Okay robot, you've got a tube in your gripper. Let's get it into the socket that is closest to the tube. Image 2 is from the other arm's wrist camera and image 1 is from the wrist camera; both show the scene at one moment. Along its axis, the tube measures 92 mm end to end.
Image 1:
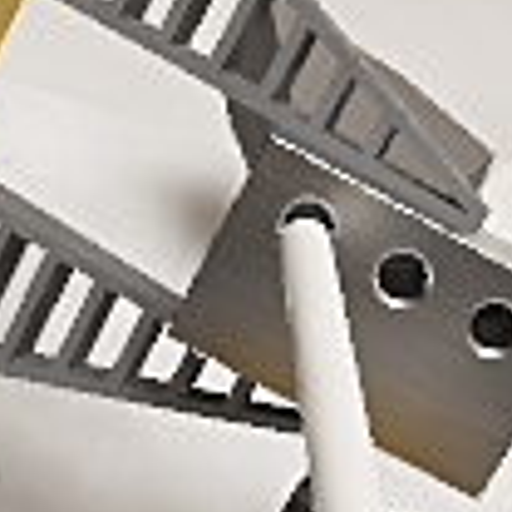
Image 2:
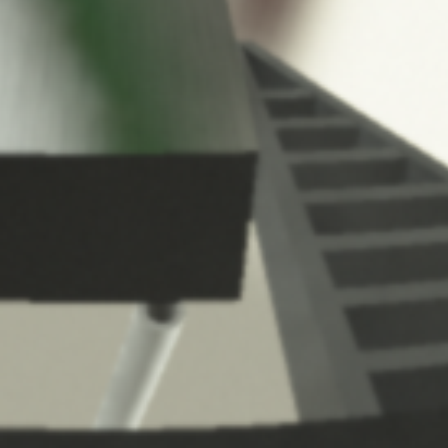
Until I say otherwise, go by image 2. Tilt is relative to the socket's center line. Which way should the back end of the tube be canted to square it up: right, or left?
It should be canted right.

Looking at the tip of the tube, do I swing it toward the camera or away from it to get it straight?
Away
